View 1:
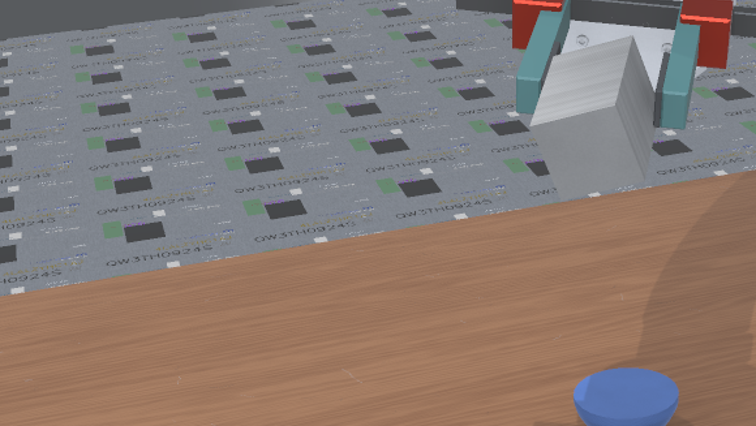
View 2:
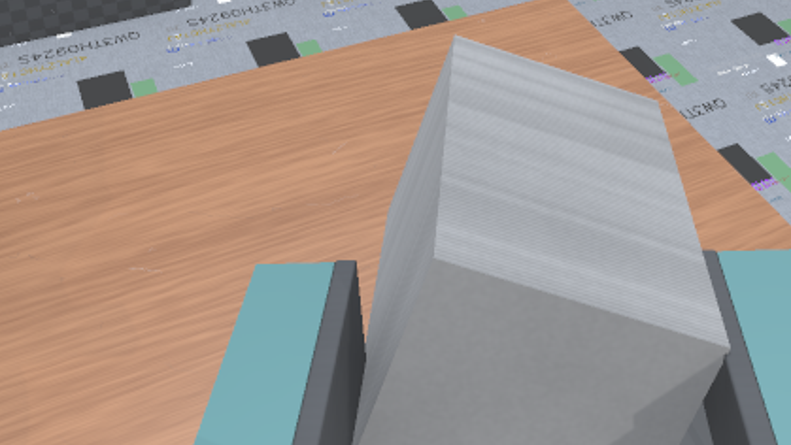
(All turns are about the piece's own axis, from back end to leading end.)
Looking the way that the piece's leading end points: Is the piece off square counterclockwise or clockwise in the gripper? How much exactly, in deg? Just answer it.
22 degrees clockwise
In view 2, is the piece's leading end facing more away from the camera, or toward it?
Away
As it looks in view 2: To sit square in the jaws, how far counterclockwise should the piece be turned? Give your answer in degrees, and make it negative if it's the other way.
22
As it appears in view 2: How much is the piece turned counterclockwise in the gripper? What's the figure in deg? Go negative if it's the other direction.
-22
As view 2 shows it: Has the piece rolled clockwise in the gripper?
Yes
